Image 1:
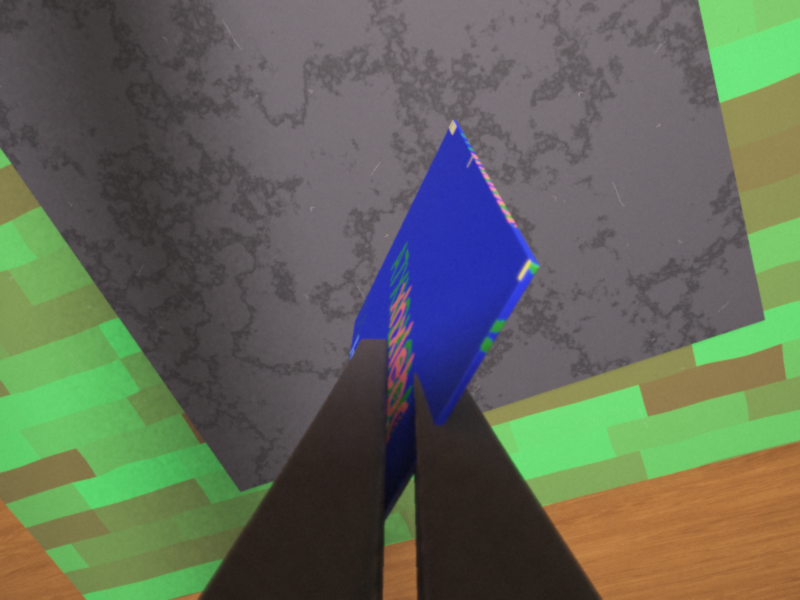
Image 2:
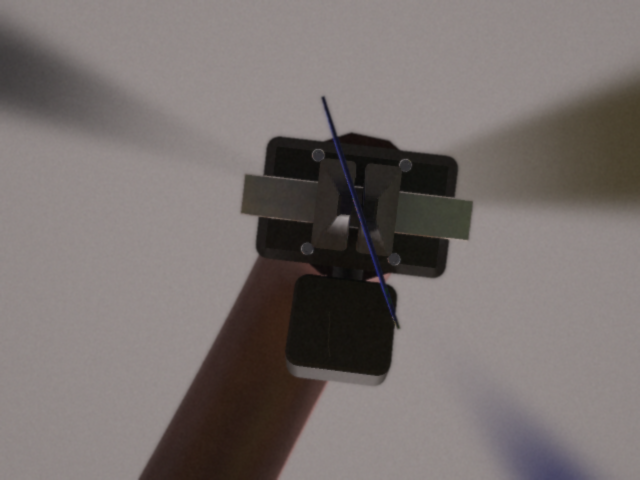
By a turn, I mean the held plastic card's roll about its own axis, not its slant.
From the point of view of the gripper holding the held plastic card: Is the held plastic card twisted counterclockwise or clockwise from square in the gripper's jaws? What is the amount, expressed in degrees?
Clockwise, 25°
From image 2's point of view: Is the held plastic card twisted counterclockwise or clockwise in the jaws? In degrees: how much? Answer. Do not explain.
Counterclockwise, 25°
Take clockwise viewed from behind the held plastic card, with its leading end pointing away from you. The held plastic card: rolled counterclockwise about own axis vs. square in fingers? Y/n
No
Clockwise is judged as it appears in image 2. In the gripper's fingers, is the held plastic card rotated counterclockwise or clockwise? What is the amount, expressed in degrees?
Counterclockwise, 25°
